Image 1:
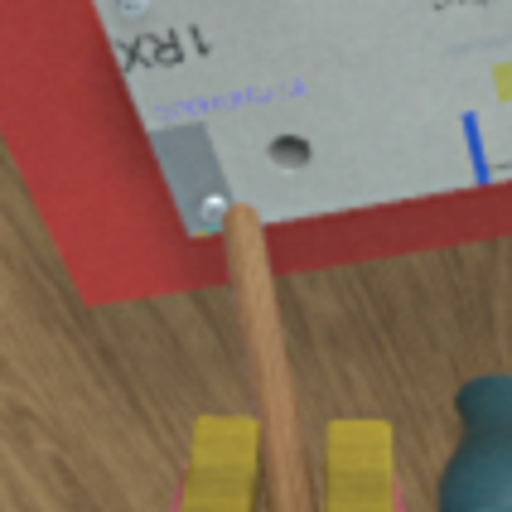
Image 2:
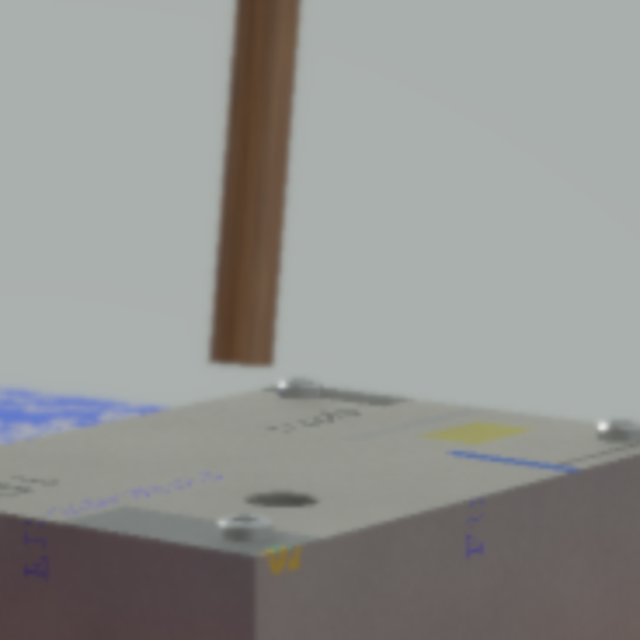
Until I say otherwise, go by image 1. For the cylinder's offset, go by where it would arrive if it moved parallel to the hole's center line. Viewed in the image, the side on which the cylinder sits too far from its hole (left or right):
Left

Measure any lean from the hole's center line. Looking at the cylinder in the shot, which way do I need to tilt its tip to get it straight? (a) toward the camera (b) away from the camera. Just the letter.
a

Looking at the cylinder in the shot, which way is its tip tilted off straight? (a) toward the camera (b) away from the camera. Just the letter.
b

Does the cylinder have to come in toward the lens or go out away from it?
in

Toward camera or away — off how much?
2.9 mm away from the camera.

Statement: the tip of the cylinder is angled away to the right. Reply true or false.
false

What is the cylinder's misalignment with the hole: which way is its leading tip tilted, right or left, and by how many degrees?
Left, 9 degrees
